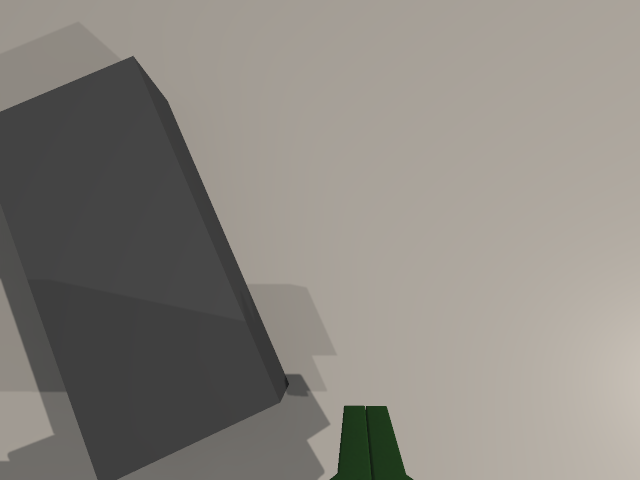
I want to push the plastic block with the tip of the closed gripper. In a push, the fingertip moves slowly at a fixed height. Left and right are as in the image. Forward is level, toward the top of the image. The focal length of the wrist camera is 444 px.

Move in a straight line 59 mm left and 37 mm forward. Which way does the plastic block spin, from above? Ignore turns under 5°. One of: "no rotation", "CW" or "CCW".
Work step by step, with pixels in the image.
The push goes from (364, 427) to (143, 284).
In the image, it goes mostly left.
The center of mass is at (139, 261). Projected to the push's height, it's at (132, 259).
The push's line passes below the center of mass.
Pushing left, below the center of mass, turns it clockwise.
Answer: CW
